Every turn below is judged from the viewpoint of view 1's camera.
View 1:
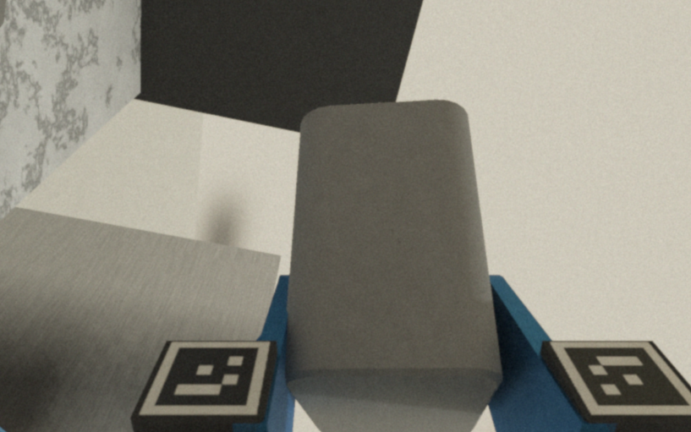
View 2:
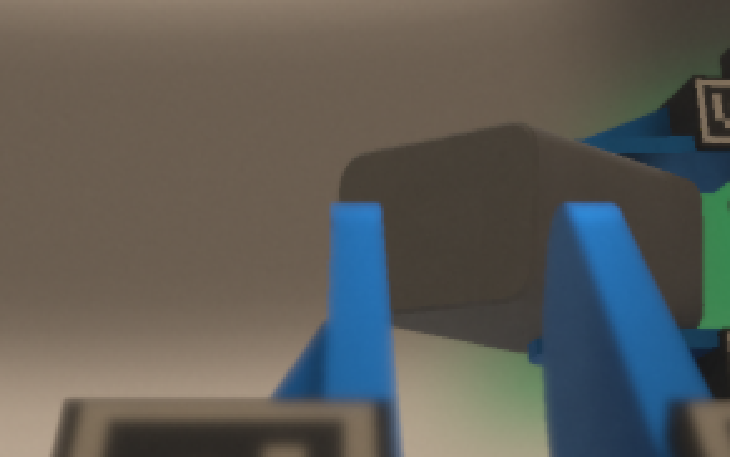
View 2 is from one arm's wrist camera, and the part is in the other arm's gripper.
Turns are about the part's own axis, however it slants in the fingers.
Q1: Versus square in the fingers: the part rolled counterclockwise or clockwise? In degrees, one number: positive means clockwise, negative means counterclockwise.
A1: -6

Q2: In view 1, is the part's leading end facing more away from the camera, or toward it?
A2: away

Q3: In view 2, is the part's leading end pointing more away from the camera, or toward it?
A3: toward

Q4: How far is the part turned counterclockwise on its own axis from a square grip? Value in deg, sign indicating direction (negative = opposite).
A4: +6
